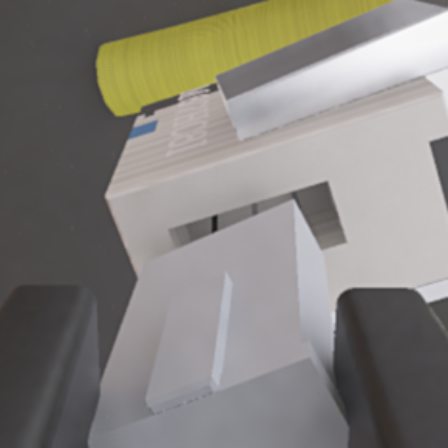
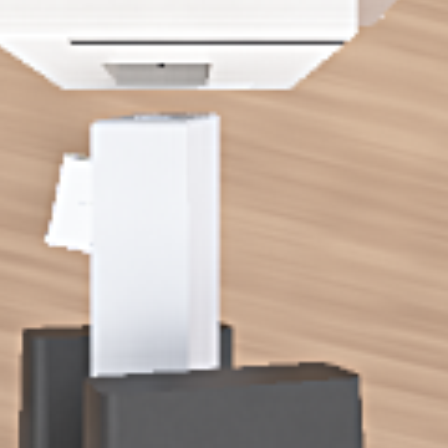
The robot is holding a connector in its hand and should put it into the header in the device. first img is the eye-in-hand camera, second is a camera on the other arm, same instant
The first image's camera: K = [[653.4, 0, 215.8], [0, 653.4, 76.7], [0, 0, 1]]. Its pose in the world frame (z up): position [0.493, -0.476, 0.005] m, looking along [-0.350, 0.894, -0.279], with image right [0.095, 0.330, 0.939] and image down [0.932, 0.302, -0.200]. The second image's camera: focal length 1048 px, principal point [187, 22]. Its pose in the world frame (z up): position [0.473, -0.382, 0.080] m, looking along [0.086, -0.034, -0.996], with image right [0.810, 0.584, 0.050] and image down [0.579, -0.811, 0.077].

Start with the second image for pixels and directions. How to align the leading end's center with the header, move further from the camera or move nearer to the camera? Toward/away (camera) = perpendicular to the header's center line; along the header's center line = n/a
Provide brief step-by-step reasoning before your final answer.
The second image: leading end at [161, 116], header at [159, 76]
The first image: leading end at [232, 258], header at [257, 236]
Let g be the gap along the axis, d the offset away from the second image's camera, and s the offset to the right in the second image
s ≈ 0.2 mm
In the second image it looks 3.9 mm out along the axis: 1.0 g + 0.09 d = 3.9
In the first image it looks -3.5 mm across the axis (right is positive): -0.99 d + 0.17 s = -3.5
Solving: g = 3.6 mm, d = 3.6 mm
Answer: Nearer
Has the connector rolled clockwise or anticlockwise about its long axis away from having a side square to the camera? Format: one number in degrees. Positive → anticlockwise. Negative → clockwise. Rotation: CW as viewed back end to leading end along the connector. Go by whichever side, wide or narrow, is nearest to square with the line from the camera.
10
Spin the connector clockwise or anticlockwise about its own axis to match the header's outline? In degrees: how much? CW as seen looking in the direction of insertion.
9° clockwise
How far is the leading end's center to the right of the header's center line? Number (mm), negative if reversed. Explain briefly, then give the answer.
Leading end at [161, 116], header at [159, 76]
Gap along the axis ≈ 3.6 mm
Pushed straight in, it lands at [161, 79]
Its miss has a component of 1.8 px to the right
Scale that way ≈ 10.39 px/mm
Offset = 1.8 / 10.39 = 0.2 mm
Answer: 0.2
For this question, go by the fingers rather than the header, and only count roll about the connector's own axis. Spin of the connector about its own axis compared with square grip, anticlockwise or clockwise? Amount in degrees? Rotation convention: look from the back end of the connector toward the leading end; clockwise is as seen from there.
28° anticlockwise
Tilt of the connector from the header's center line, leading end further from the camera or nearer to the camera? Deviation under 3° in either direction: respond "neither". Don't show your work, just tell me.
Nearer
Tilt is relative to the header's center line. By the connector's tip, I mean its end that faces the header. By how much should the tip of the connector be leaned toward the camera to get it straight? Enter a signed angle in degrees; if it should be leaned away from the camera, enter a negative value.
-5°
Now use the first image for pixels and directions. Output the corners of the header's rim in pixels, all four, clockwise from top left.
[167, 229], [328, 180], [347, 242], [190, 289]
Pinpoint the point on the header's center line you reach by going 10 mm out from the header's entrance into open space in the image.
[262, 276]
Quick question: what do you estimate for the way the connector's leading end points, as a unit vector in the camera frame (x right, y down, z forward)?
[0.09, -0.27, 0.96]
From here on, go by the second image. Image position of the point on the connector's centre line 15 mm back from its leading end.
[161, 272]
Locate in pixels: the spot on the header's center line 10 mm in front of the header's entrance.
[159, 183]
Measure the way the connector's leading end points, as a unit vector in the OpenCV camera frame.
[0.00, -1.00, 0.05]
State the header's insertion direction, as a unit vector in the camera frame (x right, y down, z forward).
[0.00, -0.99, 0.14]
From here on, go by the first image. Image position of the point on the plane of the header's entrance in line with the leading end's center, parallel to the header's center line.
[232, 244]
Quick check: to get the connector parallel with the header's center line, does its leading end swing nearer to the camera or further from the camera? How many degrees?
1° further
